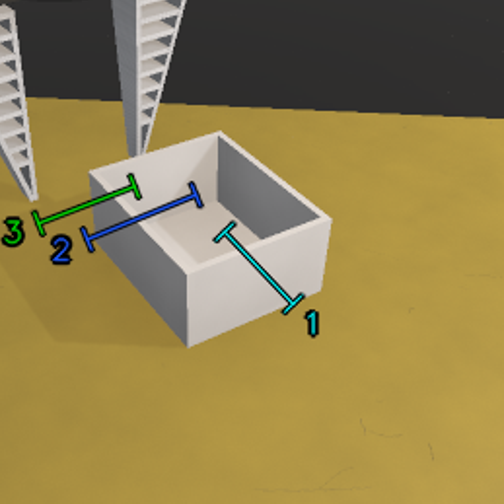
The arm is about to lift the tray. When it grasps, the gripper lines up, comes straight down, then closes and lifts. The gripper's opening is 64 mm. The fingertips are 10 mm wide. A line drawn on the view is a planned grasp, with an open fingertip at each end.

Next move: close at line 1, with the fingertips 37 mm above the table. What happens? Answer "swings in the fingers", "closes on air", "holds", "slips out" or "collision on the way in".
holds
